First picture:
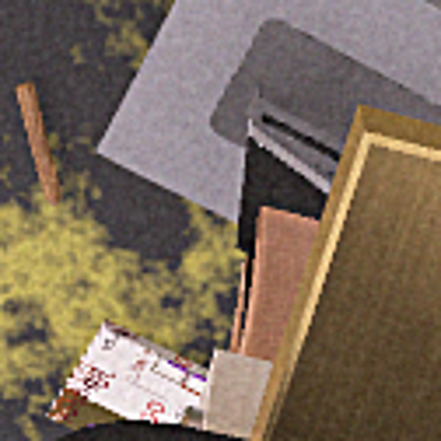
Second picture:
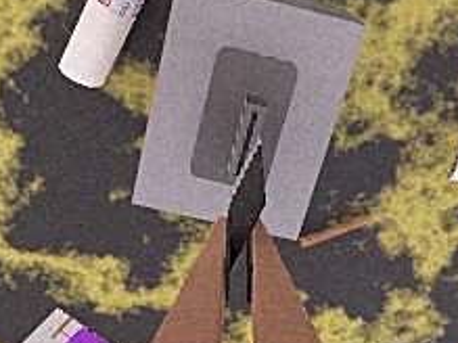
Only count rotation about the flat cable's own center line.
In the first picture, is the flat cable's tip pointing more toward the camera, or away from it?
Away
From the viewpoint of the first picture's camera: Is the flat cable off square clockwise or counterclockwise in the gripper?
Clockwise
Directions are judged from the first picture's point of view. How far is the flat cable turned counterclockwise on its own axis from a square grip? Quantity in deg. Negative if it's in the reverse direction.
-23
